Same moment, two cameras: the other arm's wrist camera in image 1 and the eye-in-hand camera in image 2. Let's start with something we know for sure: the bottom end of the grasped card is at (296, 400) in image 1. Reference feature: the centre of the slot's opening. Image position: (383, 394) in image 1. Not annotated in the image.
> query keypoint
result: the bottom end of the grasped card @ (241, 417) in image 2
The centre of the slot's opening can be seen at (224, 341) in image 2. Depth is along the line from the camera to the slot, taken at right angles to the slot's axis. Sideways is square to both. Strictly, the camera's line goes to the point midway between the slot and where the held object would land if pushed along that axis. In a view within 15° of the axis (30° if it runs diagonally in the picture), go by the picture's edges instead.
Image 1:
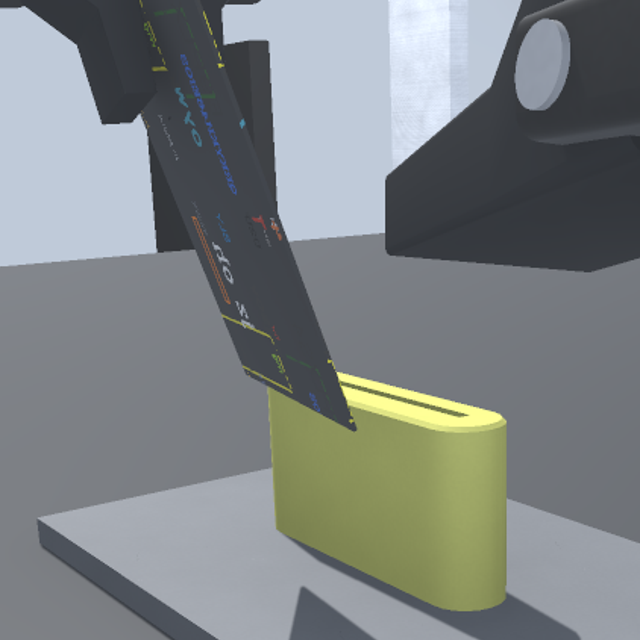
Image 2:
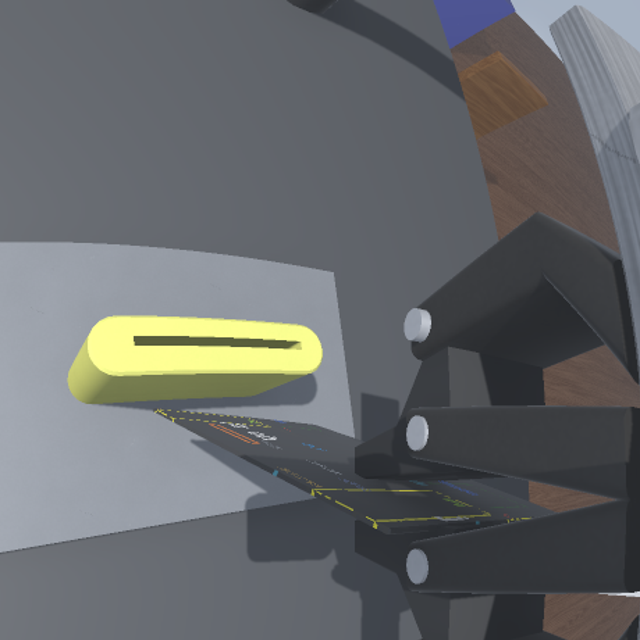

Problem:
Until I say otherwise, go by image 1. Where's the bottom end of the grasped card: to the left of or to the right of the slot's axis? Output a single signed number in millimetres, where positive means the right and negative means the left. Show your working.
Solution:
Leading end at (296, 400), slot at (383, 394)
Gap along the axis ≈ 2.6 mm
Pushed straight in, it lands at (297, 412)
Its miss has a component of 86.8 px to the left
Scale that way ≈ 4.62 px/mm
Offset = 86.8 / 4.62 = 18.8 mm
=> -18.8
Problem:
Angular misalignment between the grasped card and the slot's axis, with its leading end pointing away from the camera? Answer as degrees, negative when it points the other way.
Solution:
11
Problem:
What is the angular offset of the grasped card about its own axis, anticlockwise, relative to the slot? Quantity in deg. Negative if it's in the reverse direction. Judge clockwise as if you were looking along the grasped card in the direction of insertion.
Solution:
-8
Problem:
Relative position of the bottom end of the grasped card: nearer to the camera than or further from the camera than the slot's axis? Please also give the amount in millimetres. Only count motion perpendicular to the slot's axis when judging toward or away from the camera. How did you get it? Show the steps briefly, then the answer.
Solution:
Image 1: leading end at (296, 400), slot at (383, 394)
Image 2: leading end at (241, 417), slot at (224, 341)
Let g be the gap along the axis, d the offset away from image 1's camera, and s the offset to the right in image 1
s ≈ -18.8 mm
In image 1 it looks -0.7 mm out along the axis: 0.98 g + 0.22 d + 0.01 s = -0.7
In image 2 it looks 20.9 mm across the axis (down is positive): -0.91 d - 0.42 s = 20.9
Solving: g = 2.7 mm, d = -14.3 mm
=> Nearer, 14.3 mm
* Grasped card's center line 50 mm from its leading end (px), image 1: (209, 174)
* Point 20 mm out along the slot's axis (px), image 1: (381, 304)
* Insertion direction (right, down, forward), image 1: [0.04, 0.96, 0.29]
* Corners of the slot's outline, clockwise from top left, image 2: (133, 335), (300, 341), (301, 349), (134, 345)
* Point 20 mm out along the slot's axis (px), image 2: (258, 320)
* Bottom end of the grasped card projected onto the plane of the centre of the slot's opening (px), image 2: (237, 419)
